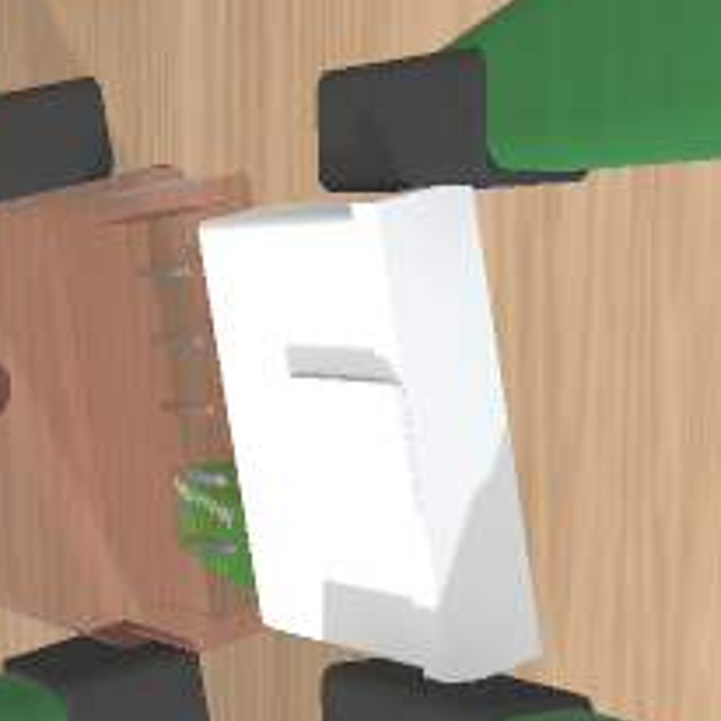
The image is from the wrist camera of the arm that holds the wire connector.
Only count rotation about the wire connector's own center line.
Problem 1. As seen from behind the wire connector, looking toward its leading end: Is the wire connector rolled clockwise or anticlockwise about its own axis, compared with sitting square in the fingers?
anticlockwise
